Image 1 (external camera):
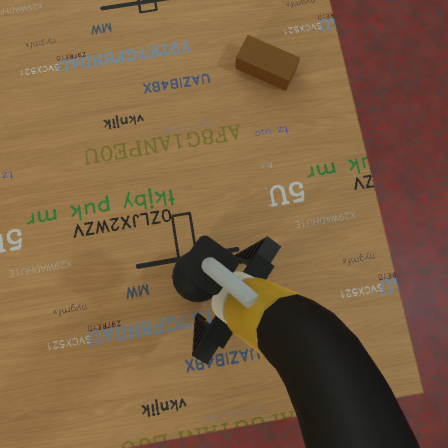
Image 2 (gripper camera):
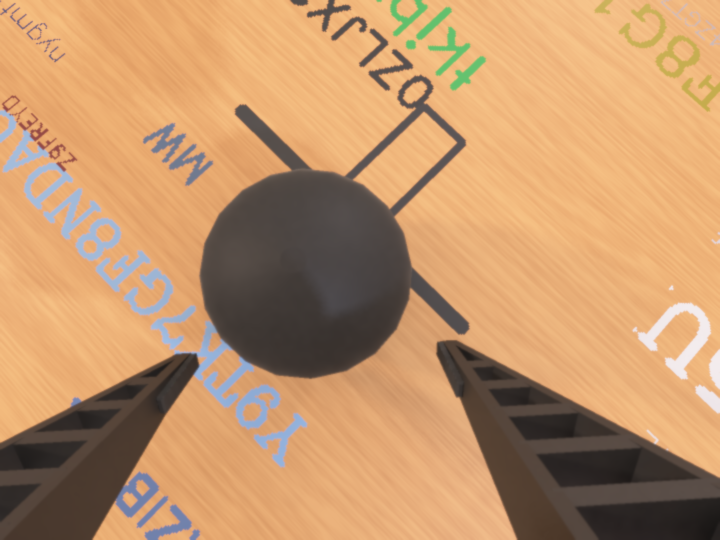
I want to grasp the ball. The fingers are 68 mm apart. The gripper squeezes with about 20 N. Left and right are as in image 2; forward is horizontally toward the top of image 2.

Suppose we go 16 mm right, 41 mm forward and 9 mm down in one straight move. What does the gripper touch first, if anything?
The ball
